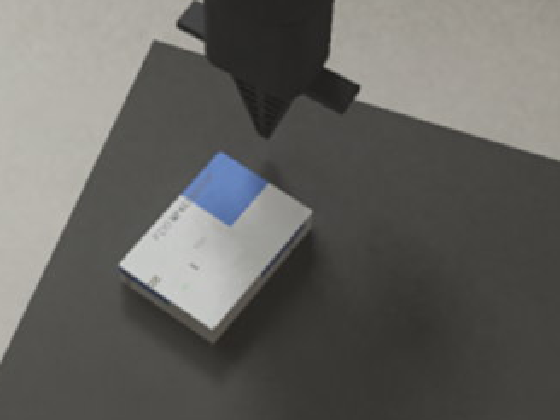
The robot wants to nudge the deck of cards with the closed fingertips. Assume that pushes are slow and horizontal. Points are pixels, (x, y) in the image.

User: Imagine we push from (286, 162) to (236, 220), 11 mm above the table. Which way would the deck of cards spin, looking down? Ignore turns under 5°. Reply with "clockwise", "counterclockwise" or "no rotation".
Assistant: no rotation
